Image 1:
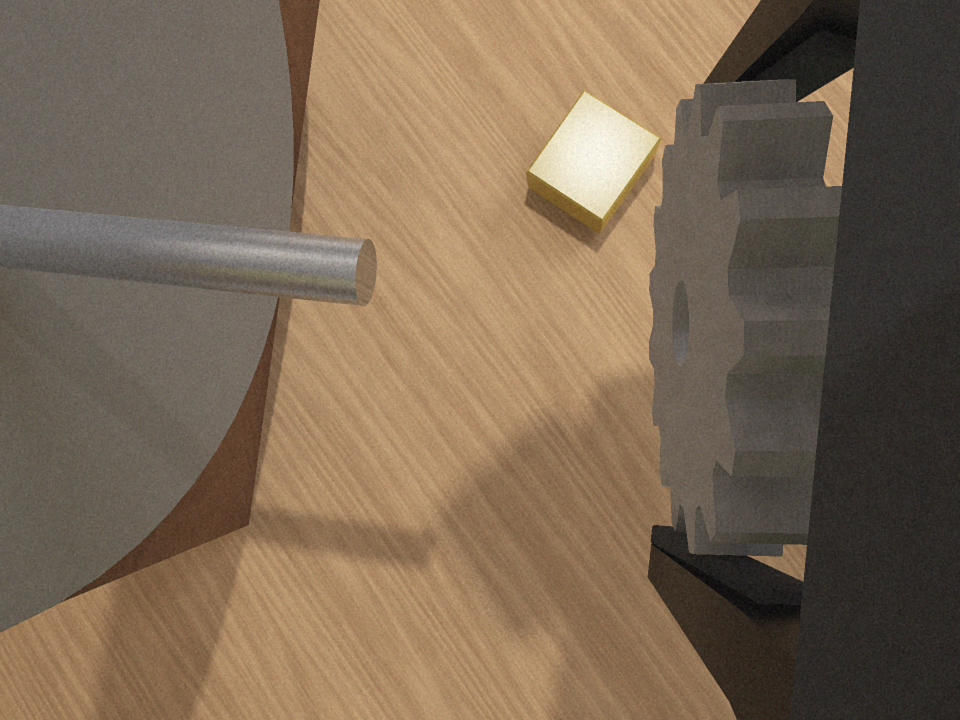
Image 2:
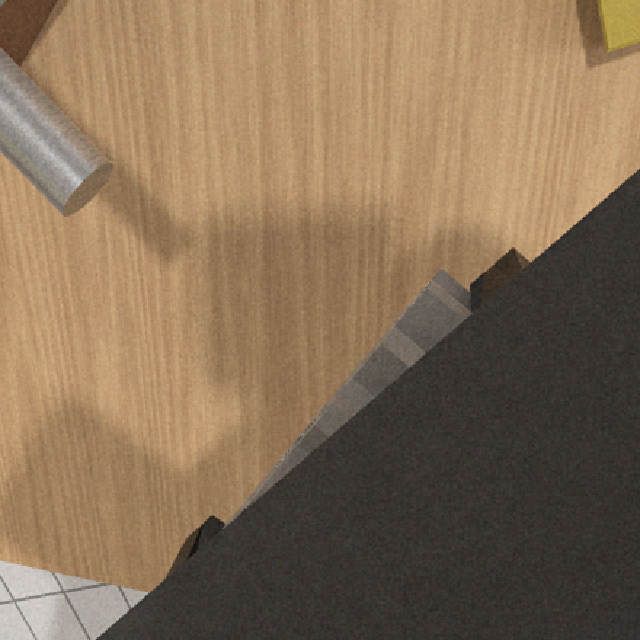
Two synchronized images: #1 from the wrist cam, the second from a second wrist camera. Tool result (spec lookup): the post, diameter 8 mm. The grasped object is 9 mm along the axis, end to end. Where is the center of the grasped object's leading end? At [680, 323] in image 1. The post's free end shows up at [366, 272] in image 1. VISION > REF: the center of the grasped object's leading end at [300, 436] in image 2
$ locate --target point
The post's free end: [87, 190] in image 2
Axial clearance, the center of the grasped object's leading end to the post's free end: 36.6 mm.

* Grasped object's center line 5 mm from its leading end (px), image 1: [726, 323]
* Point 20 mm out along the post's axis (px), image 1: [534, 289]
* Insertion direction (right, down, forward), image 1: [-0.99, -0.11, 0.13]
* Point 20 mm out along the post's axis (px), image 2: [213, 320]
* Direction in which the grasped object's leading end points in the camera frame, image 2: [-0.77, -0.64, -0.04]
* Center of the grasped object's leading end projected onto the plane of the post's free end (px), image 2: [76, 205]
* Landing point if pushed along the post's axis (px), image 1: [363, 290]
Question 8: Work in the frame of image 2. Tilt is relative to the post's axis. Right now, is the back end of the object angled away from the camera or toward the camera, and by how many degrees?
Toward the camera, 3 degrees
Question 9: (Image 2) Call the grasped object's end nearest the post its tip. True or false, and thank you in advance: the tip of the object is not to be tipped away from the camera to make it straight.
True
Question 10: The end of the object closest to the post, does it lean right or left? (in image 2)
It leans left.
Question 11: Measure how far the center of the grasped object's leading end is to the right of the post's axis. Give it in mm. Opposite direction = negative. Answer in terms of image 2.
-2.1
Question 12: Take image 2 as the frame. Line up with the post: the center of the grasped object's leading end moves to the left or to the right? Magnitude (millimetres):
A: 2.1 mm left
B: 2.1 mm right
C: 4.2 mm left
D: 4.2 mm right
B
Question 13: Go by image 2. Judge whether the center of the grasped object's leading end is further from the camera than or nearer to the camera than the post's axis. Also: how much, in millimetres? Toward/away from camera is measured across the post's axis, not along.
Further, 0.8 mm
